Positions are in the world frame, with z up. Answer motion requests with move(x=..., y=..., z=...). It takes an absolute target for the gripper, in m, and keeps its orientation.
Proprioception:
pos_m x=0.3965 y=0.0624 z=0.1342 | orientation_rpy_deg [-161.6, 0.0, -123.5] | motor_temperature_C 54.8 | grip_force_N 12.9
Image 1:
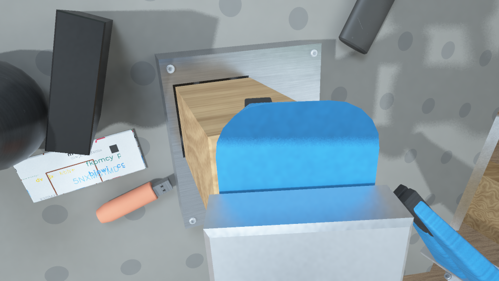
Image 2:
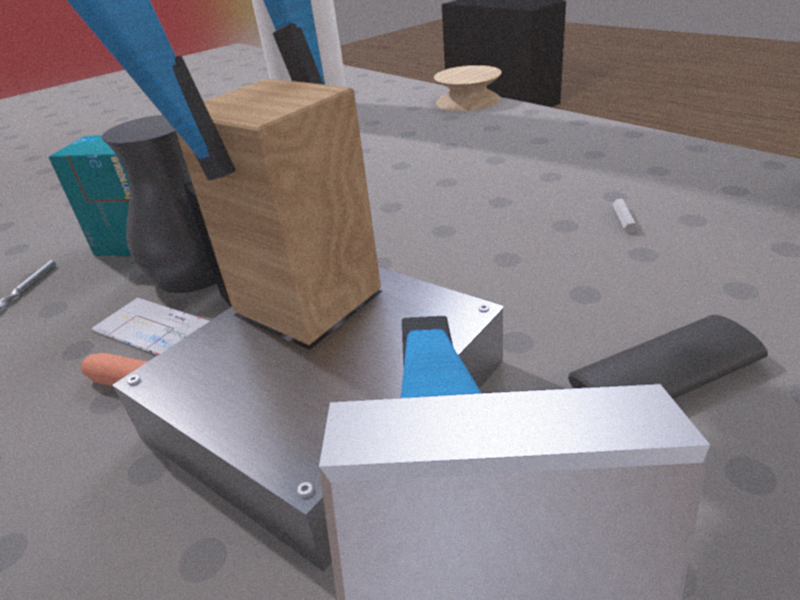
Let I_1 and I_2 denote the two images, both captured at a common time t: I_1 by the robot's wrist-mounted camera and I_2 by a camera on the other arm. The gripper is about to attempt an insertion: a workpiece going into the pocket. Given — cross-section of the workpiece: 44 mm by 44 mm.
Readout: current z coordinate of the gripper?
0.1342
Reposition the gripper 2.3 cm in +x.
move(x=0.4195, y=0.0624, z=0.1342)
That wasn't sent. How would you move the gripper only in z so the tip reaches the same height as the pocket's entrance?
move(x=0.3965, y=0.0624, z=0.1327)
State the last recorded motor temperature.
54.8 C
